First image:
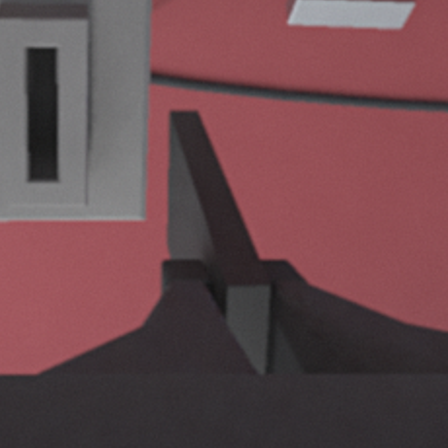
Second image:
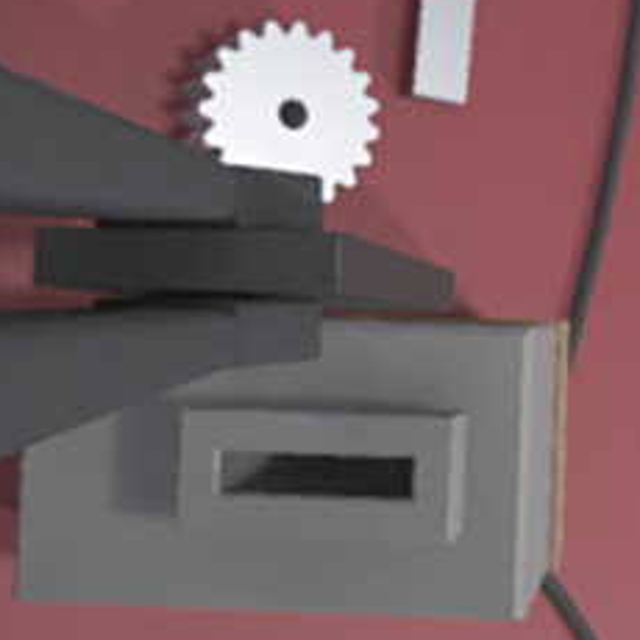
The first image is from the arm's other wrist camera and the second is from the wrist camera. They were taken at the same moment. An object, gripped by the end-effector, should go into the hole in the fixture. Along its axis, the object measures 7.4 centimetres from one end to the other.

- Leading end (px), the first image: (181, 178)
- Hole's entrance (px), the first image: (42, 116)
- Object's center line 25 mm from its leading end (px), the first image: (197, 229)
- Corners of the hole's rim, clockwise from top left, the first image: (25, 47), (57, 47), (58, 180), (28, 181)
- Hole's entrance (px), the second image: (314, 475)
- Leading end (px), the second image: (353, 290)
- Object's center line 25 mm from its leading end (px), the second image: (311, 282)
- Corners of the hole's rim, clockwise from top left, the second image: (218, 450), (412, 457), (410, 500), (216, 493)
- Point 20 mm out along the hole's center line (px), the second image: (280, 489)
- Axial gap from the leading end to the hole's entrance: 0.0154 m
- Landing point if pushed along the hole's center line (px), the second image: (374, 292)
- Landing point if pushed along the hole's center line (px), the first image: (174, 151)
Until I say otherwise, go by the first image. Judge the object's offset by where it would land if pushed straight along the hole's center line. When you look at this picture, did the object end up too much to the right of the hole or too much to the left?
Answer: right
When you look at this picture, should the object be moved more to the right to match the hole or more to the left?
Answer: left
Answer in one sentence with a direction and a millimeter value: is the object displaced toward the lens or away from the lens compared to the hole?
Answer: It is displaced 12.1 mm away from the lens.
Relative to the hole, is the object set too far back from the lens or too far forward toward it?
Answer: Too far back from the lens, 12.1 mm.
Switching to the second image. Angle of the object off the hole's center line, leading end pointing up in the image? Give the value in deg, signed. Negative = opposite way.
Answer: -1
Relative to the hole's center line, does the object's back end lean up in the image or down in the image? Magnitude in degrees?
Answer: 1° up
